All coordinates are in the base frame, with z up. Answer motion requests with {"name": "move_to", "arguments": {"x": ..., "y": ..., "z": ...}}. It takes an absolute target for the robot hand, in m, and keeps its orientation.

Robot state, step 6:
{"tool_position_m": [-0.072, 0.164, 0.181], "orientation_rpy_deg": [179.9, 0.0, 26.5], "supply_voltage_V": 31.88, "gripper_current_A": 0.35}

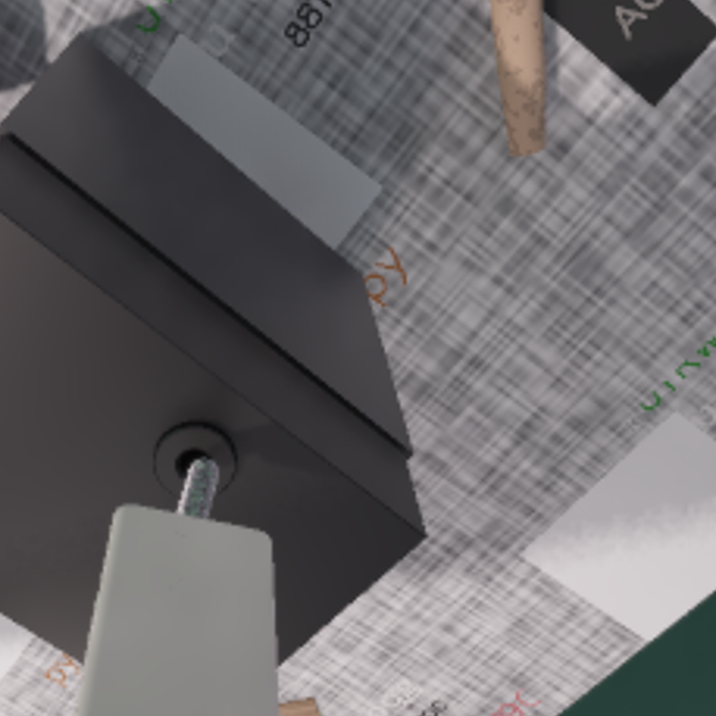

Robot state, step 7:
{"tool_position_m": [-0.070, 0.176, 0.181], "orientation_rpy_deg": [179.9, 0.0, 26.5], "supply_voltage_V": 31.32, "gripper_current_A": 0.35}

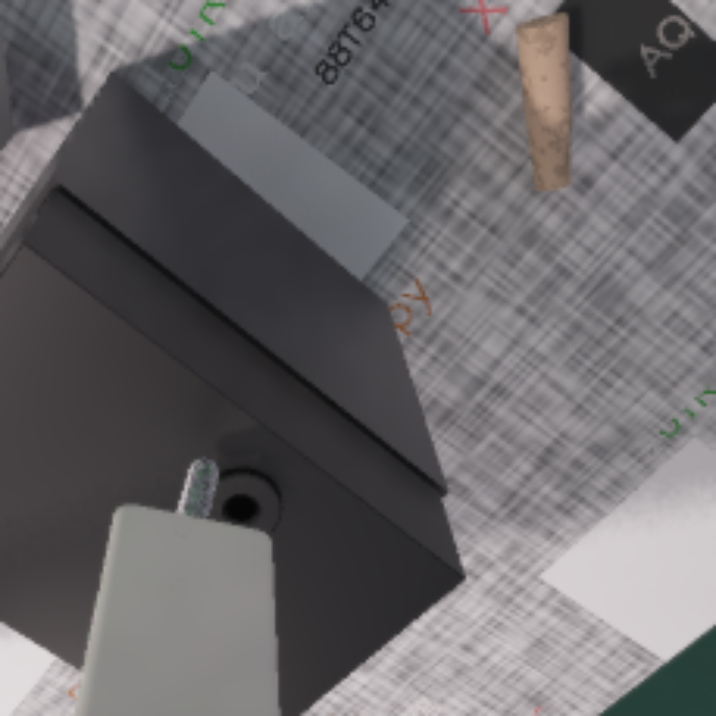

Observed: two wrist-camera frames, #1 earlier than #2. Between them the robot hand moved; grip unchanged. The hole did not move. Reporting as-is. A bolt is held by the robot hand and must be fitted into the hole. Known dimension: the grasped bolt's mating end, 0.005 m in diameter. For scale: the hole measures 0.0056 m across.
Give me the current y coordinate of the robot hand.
0.176

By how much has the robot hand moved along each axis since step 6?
[0.002, 0.012, 0.000]
